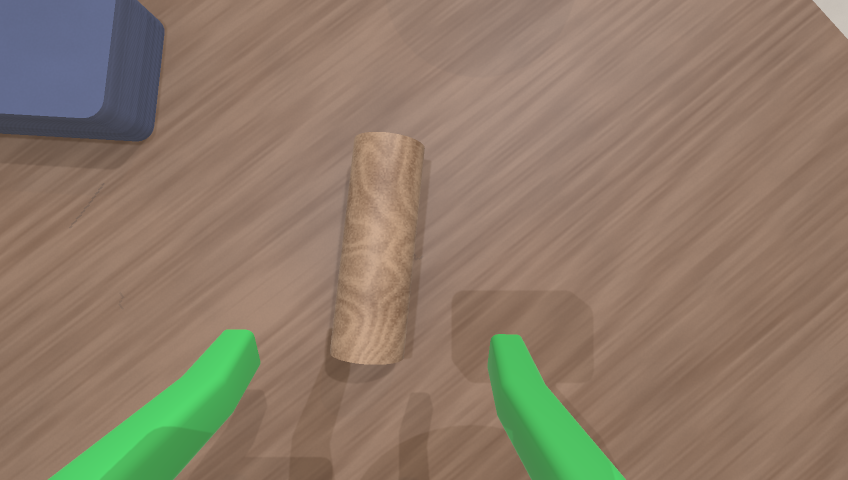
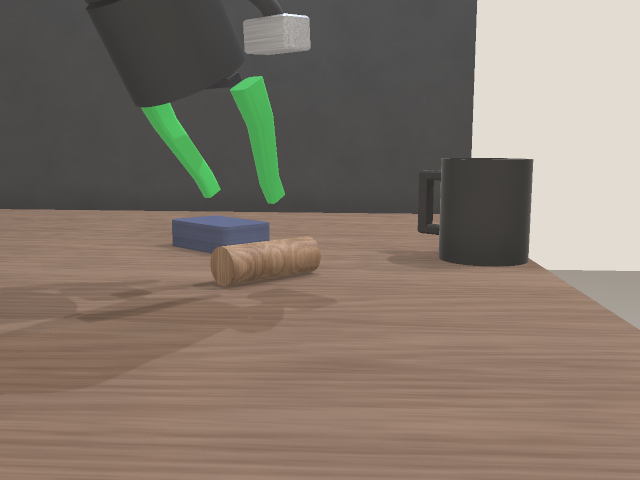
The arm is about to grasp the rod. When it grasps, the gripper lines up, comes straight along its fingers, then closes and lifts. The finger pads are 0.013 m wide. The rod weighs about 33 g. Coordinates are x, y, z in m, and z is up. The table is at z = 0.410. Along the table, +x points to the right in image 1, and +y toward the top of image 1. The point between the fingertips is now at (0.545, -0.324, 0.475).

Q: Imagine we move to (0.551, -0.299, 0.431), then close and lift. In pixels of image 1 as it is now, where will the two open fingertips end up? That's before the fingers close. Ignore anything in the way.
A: (326, 255) and (483, 258)

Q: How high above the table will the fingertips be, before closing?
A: 0.021 m

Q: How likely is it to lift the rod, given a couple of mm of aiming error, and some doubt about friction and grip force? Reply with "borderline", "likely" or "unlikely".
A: borderline

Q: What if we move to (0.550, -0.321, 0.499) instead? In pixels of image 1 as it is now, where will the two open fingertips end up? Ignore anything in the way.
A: (230, 361) and (537, 367)

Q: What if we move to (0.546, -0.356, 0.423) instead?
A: (319, 401) and (471, 404)
